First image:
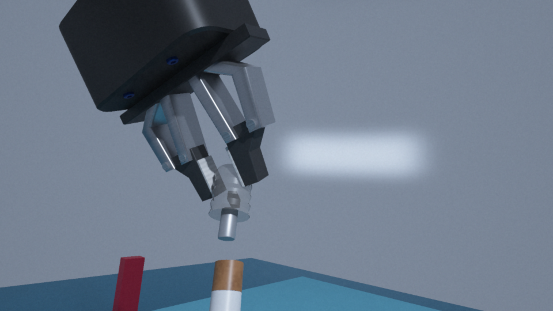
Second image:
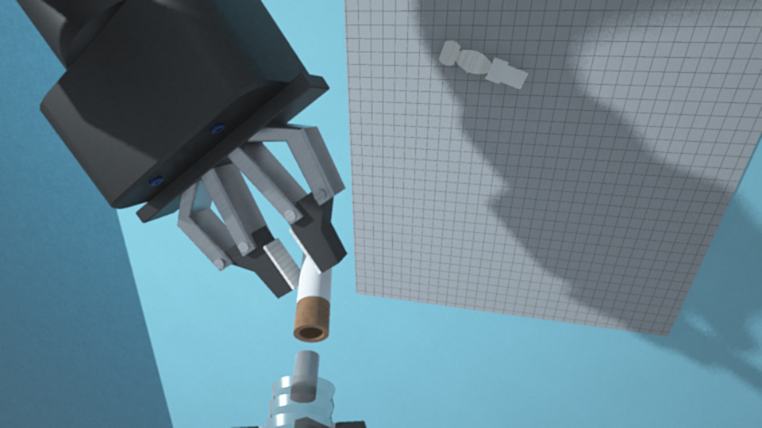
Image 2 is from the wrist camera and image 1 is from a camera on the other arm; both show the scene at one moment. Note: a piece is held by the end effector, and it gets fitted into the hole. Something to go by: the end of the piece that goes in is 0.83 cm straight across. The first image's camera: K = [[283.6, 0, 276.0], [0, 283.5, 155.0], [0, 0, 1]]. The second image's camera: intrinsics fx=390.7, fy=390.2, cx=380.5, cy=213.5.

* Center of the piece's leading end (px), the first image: (226,238)
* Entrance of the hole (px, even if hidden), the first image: (229,262)
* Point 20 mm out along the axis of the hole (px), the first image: (233,221)
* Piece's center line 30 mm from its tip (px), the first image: (233,182)
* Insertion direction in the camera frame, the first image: [-0.01, 0.84, -0.54]
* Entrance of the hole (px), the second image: (311,333)
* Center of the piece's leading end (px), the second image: (307,355)
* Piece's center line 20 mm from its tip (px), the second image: (300,416)
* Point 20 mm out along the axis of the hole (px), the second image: (306,388)
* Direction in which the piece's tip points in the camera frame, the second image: [-0.03, -0.69, 0.72]
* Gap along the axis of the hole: 10.3 mm
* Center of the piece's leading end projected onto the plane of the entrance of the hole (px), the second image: (310,328)
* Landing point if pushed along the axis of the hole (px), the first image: (223,261)

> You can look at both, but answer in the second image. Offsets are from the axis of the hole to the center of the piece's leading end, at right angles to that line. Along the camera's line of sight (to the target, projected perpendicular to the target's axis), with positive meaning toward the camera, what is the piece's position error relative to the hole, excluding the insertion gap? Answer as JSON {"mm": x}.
{"mm": 3.6}

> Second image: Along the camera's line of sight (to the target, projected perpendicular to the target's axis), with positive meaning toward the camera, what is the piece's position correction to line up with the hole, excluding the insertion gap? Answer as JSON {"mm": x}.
{"mm": -3.6}
